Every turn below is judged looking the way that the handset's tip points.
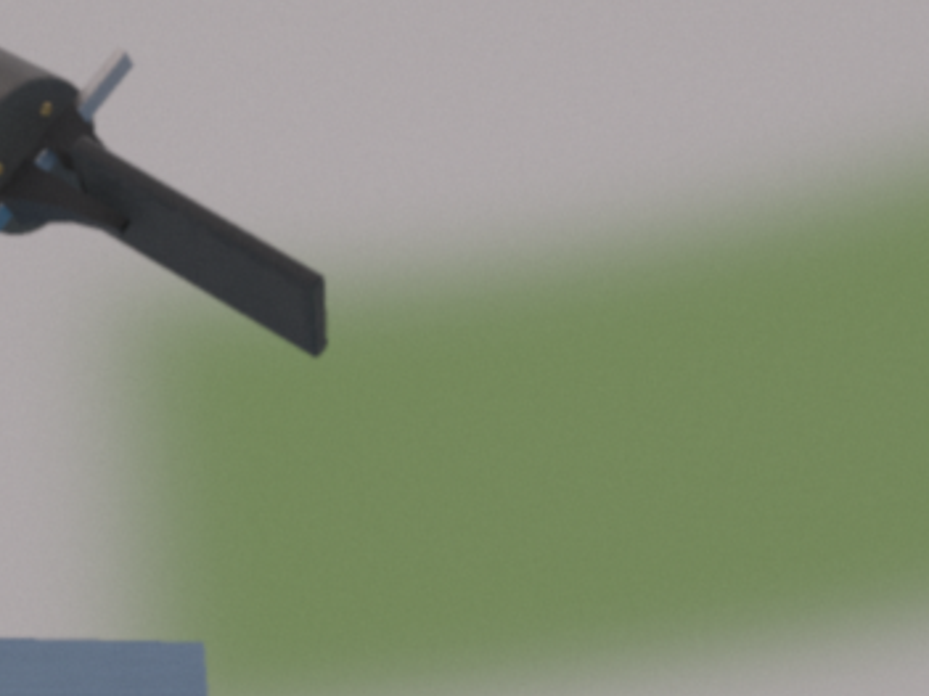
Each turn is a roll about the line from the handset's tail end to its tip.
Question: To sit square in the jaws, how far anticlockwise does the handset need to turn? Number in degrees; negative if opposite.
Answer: -12
